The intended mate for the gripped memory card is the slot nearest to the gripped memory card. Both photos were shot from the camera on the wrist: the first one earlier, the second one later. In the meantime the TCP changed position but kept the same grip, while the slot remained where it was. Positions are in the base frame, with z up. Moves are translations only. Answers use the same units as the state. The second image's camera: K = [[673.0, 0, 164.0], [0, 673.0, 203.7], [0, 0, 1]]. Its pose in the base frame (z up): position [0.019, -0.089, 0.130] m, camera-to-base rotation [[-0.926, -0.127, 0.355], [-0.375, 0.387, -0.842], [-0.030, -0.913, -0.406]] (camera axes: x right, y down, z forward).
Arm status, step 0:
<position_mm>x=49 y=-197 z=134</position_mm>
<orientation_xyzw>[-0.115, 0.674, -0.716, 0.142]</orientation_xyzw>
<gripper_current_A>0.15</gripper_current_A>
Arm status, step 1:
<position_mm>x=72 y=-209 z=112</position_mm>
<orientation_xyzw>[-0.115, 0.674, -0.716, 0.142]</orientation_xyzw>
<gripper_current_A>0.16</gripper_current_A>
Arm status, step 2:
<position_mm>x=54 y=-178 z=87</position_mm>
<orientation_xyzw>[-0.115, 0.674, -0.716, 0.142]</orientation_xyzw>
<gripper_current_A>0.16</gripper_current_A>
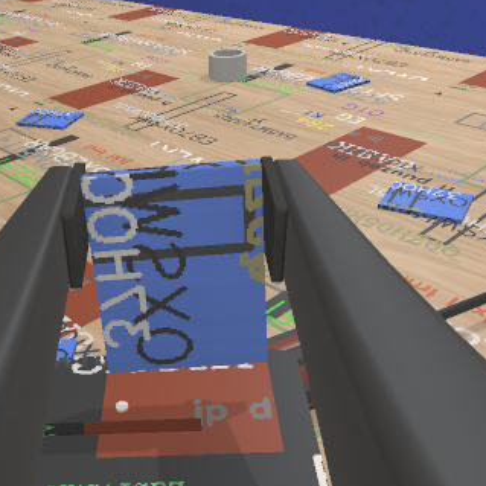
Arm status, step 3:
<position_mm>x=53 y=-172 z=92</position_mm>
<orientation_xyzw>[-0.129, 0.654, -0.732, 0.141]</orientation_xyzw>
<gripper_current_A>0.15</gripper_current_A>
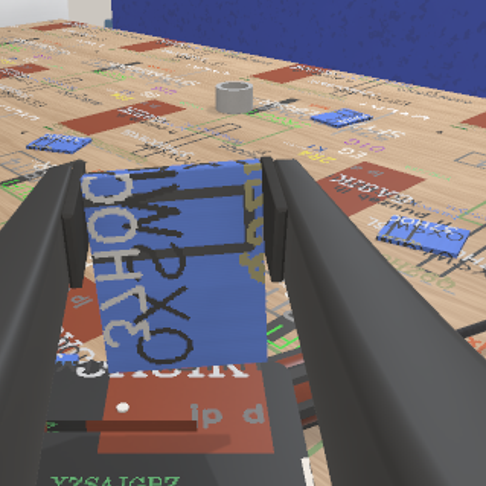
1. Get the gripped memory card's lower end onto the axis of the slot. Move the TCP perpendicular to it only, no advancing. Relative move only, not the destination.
x=10 y=4 z=0
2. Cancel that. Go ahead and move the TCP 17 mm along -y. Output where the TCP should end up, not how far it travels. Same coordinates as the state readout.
x=53 y=-189 z=92
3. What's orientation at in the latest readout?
[-0.129, 0.654, -0.732, 0.141]
